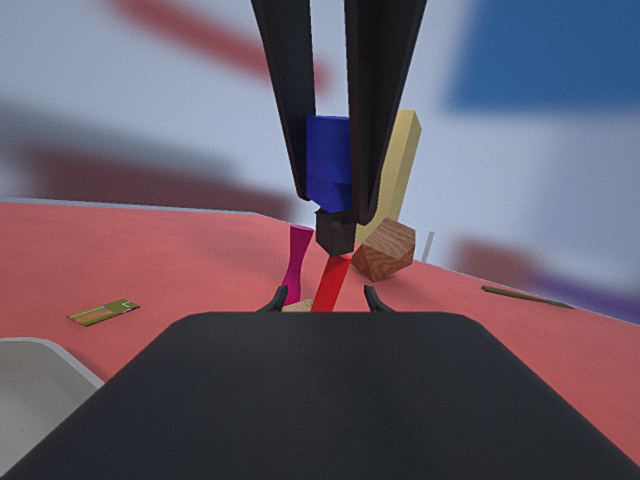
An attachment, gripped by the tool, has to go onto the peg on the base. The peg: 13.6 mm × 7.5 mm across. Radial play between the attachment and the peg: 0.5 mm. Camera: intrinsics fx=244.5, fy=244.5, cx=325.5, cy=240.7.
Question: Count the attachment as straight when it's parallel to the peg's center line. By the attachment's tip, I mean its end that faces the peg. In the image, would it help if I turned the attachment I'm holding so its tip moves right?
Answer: No

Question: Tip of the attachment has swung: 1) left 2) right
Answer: 2

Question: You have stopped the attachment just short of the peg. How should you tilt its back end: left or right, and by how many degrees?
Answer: Right, 13°

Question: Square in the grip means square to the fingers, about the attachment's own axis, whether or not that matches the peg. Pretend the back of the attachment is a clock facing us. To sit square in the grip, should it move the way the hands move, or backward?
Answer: It should move backward, 19°.

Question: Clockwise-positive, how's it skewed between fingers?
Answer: +19°

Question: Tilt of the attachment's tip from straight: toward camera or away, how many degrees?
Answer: Away, 16°

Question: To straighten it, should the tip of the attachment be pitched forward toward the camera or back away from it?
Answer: The tip should be pitched forward toward the camera.

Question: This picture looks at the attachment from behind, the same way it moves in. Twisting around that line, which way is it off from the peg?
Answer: Clockwise.

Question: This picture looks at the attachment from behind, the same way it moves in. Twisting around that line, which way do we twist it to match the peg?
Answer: Counterclockwise.

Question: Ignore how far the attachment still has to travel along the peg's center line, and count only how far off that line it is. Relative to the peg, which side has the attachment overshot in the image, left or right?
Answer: Left

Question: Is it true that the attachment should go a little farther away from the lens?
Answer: Yes

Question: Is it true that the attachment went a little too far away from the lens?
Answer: No
